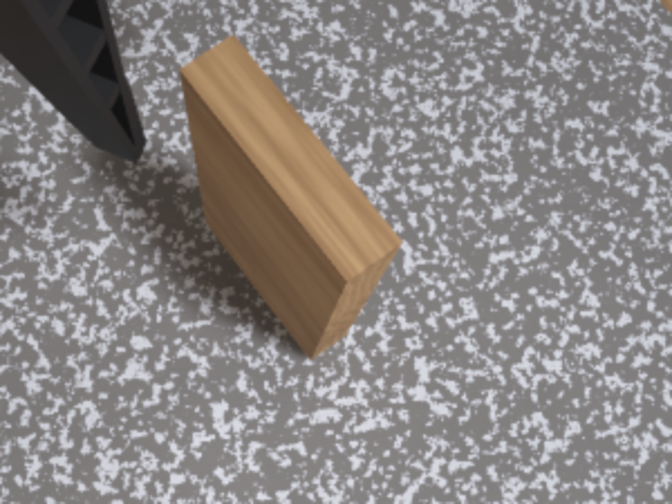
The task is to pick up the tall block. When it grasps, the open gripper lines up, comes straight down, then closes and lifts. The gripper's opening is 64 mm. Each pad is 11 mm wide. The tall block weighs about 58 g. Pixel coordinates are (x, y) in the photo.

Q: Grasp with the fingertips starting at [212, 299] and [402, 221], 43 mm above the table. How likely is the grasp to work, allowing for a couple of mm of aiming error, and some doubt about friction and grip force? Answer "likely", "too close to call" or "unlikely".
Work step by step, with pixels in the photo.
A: Way in: clear.
The fingers overlap it by 47 mm from their tips.
Width at the pads: 18 mm
Once gripped, the pads press on it head-on.
Weight: about 58 g
Center of mass: [279, 230], 12 mm horizontally from the middle of where it's gripped
The pads can hold that.
Answer: likely
